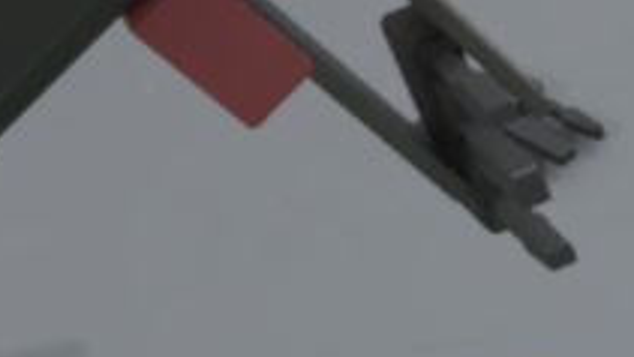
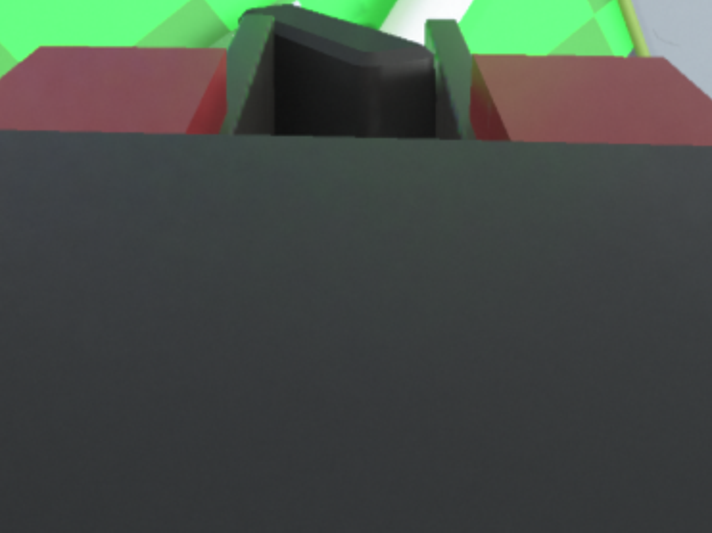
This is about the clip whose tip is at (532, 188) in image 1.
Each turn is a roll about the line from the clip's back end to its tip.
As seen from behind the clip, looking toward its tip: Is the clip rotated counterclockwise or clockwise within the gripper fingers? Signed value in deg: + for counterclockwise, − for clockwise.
+24.5
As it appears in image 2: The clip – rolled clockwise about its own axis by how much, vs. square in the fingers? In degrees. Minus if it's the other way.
-24.5
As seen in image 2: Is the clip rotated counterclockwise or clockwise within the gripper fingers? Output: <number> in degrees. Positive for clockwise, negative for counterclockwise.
-24.5
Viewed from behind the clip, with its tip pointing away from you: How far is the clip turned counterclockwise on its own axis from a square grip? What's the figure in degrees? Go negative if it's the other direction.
+24.5
